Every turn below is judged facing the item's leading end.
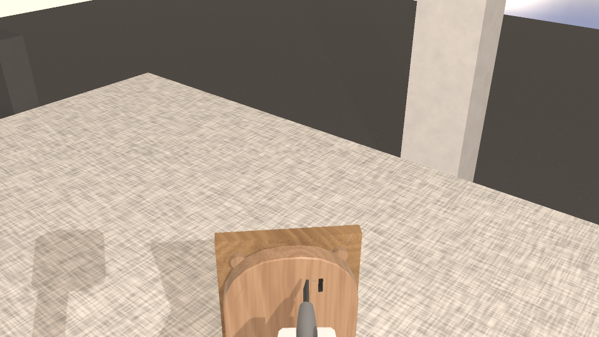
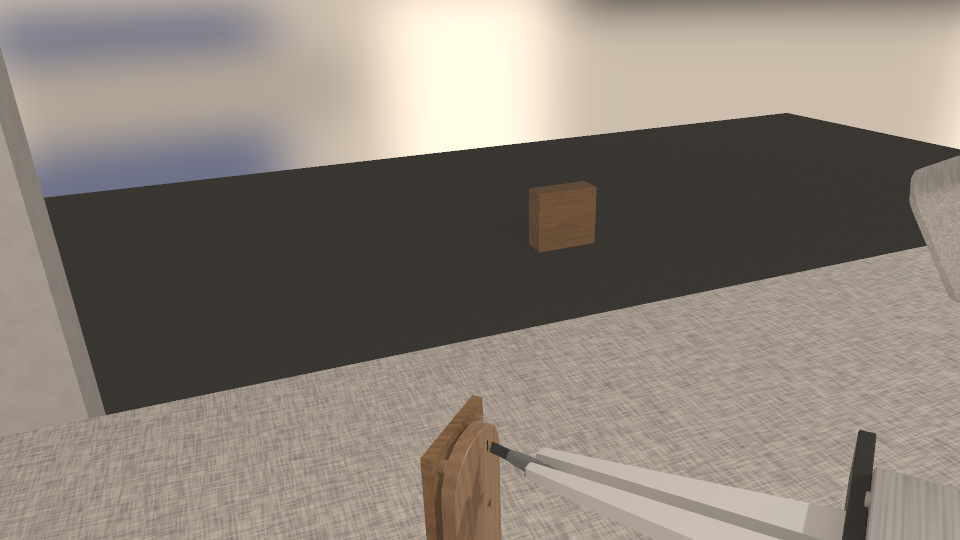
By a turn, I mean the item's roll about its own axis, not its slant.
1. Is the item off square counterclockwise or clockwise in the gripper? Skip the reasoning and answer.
counterclockwise
